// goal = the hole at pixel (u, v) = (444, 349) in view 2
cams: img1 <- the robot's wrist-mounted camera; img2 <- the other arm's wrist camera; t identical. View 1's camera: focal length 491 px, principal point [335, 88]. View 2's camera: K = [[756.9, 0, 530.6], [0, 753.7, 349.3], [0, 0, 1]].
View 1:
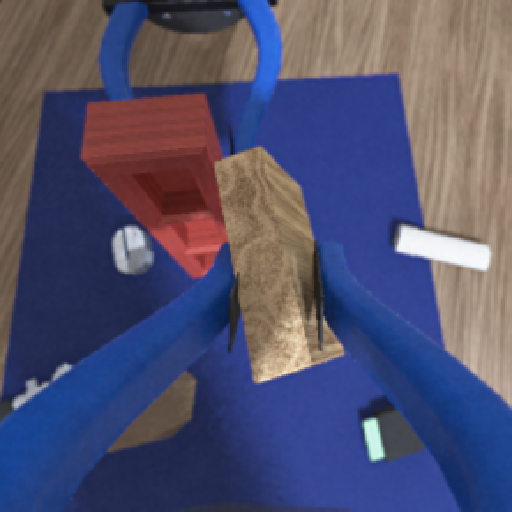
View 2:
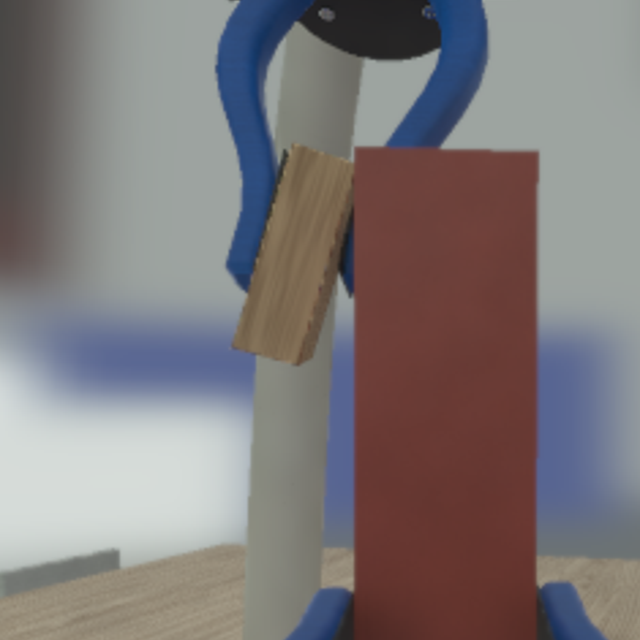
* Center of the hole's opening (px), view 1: [174, 199]
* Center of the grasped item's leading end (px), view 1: [262, 175]
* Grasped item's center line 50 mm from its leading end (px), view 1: [303, 354]
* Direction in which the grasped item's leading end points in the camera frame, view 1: [-0.28, -0.84, 0.46]
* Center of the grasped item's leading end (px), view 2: [295, 254]
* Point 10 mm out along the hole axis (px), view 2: [445, 348]
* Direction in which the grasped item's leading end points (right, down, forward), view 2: [0.23, 0.02, -0.97]
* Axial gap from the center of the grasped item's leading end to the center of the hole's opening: 2.4 mm
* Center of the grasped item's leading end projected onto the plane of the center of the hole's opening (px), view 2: [292, 252]
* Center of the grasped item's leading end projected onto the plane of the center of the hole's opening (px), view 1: [261, 168]

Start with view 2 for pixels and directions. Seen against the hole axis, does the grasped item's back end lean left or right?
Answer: Left

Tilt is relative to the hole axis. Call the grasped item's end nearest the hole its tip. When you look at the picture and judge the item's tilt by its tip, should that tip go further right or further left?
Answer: The tip should go further left.

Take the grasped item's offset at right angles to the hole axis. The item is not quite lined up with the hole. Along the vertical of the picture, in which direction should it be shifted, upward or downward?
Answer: Downward

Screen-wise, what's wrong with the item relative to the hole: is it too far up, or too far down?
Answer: It's too far up on the screen.

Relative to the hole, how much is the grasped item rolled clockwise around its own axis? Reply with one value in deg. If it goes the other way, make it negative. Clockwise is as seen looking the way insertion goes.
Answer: -16

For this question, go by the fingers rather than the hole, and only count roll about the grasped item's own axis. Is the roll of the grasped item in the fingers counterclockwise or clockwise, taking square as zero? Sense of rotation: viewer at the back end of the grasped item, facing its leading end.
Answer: Counterclockwise
